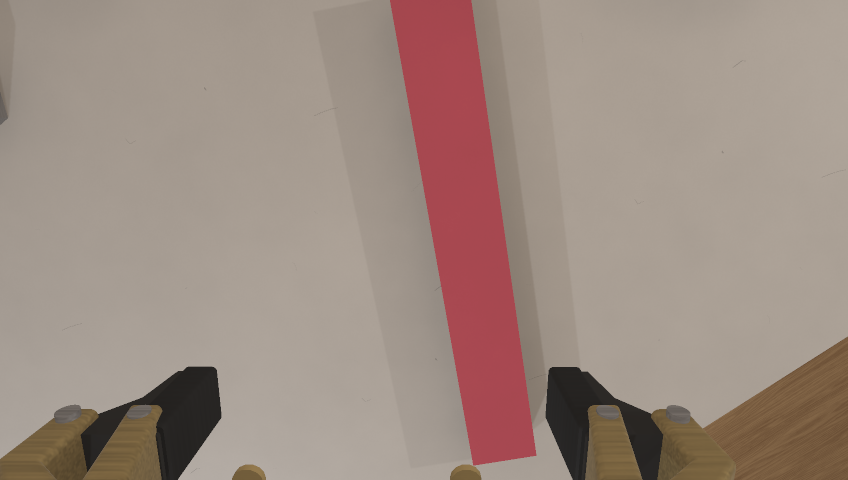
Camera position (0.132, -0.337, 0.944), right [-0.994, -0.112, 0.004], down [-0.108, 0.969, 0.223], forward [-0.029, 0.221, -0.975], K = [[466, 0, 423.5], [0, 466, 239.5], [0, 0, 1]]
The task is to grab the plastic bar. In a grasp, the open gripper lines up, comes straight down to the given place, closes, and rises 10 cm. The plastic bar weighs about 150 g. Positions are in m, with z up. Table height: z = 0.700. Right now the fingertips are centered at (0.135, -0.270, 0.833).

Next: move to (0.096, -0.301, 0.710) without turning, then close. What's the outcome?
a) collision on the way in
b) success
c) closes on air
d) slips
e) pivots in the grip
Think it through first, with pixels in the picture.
Open fingertips: (400, 213) and (569, 214)
Their height above the table: 0.010 m
Way in: clear.
The fingers overlap it by 0.010 m from their tips.
Width at the pads: 0.036 m
Once gripped, the pads press on it about 5° from head-on.
Weight: about 150 g
Center of mass: (469, 246), 0.018 m horizontally from the middle of where it's gripped
The pads can hold that.
Answer: b
